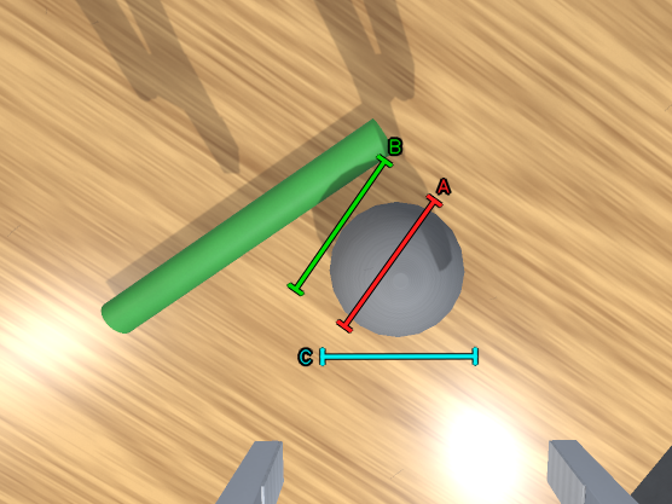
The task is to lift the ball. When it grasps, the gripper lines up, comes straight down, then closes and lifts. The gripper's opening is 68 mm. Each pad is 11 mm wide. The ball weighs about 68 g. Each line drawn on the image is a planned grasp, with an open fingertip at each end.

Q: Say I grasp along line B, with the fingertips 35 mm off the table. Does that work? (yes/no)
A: no
